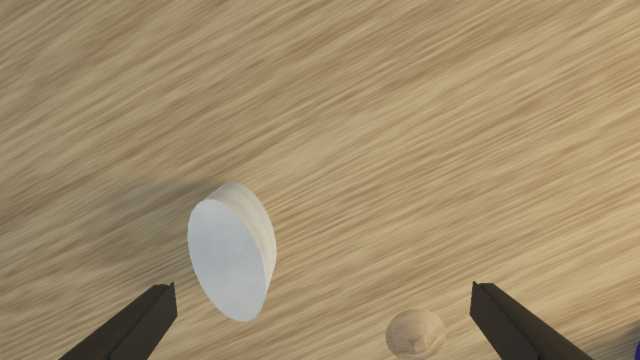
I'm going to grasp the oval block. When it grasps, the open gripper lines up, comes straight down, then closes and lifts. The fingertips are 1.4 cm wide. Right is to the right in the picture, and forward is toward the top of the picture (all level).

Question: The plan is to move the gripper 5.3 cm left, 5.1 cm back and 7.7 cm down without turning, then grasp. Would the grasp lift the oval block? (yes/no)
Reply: no

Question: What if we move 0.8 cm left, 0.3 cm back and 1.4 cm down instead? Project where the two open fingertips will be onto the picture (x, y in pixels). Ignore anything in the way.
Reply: (172, 286) and (435, 285)

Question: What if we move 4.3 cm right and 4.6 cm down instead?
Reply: (302, 246) and (516, 245)
